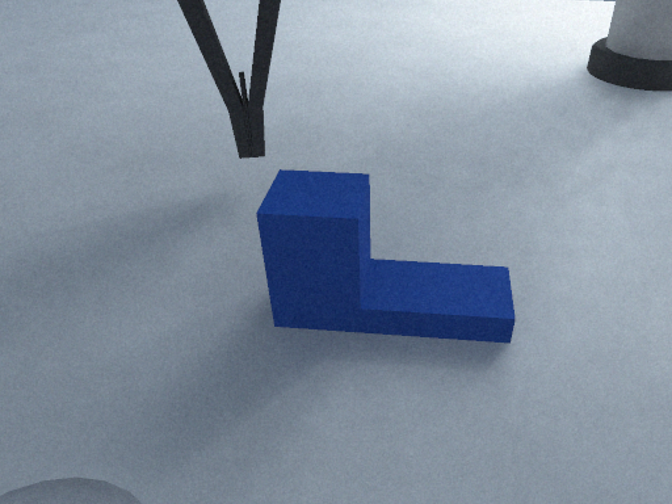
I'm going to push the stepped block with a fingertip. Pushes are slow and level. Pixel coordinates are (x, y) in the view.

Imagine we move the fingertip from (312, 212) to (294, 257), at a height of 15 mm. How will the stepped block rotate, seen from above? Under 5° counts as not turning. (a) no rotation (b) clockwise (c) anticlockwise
c
